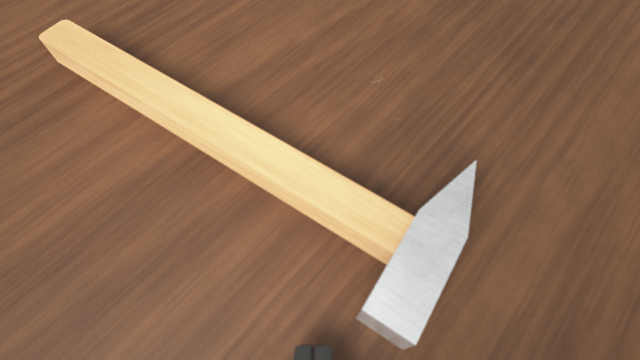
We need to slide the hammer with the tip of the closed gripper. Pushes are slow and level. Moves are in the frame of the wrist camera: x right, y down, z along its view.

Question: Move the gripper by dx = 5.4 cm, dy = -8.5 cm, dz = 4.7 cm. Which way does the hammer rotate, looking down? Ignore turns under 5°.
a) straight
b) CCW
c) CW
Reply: c
